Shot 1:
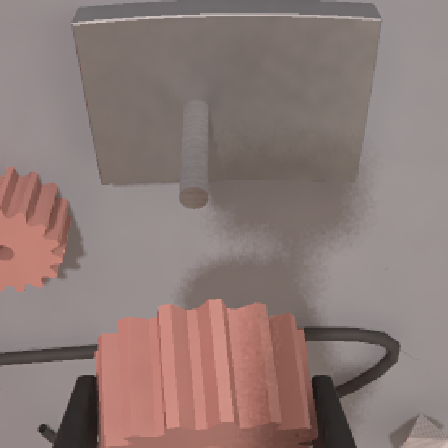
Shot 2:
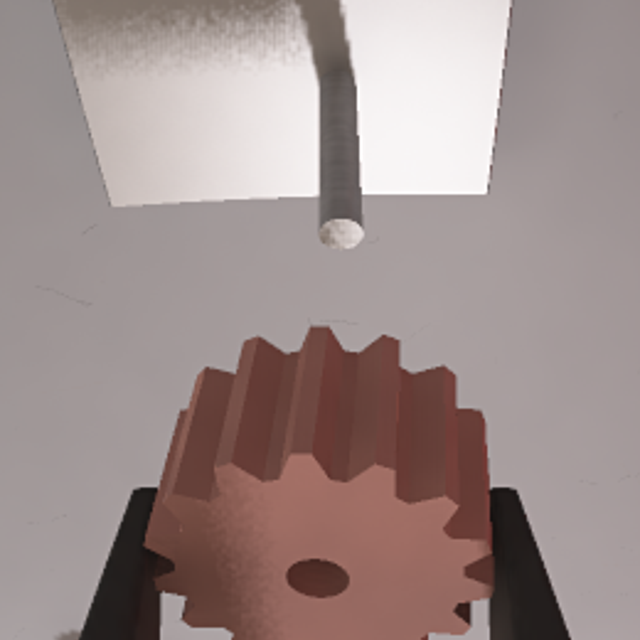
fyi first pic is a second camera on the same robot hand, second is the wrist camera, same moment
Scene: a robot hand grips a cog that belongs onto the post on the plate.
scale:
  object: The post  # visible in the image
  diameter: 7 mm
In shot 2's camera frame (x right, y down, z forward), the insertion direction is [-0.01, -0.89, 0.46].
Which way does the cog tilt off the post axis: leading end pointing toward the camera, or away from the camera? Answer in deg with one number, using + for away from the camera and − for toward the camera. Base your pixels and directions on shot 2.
14
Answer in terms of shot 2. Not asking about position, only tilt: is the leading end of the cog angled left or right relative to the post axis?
right
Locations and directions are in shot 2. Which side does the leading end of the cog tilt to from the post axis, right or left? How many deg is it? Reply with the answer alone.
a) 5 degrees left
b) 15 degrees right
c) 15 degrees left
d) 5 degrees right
d
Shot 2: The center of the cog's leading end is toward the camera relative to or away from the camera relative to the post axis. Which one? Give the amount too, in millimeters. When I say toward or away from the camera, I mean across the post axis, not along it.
toward, 3 mm
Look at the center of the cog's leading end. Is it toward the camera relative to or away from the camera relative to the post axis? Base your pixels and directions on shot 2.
toward
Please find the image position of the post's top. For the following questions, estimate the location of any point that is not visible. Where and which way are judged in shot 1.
(193, 197)
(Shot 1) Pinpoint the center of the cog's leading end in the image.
(199, 345)
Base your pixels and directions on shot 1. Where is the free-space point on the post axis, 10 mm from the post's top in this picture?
(192, 226)
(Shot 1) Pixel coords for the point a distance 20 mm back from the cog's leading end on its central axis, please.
(208, 446)
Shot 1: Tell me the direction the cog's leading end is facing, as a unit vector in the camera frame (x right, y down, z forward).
[-0.08, -0.95, 0.31]
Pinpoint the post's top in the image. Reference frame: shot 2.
(341, 234)
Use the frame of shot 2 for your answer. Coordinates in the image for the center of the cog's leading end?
(332, 450)
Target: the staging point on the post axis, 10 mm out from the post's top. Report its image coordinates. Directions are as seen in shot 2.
(342, 281)
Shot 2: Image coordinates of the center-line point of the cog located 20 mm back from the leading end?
(318, 572)
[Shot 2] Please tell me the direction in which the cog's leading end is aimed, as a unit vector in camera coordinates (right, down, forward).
[0.08, -0.74, 0.66]
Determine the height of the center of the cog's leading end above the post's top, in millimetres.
41 mm
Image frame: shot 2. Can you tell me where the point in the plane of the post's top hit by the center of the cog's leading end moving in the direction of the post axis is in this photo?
(329, 222)
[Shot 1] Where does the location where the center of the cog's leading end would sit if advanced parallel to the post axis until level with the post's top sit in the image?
(201, 206)
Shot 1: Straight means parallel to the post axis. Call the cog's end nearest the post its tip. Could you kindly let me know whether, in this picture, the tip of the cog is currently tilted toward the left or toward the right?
The tip is tilted toward the left.
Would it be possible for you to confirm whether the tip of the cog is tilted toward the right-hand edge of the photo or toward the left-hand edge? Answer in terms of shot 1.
It is tilted toward the left-hand edge.
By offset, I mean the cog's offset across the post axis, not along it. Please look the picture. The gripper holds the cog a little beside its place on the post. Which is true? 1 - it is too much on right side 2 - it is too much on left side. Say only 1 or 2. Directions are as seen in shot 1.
1
